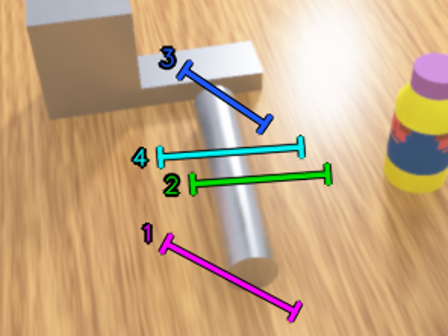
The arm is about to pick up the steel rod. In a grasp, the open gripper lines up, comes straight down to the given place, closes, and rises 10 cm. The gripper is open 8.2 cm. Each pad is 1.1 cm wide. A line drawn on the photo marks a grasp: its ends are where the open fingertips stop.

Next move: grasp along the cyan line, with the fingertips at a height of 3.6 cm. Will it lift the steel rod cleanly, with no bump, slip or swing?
No.
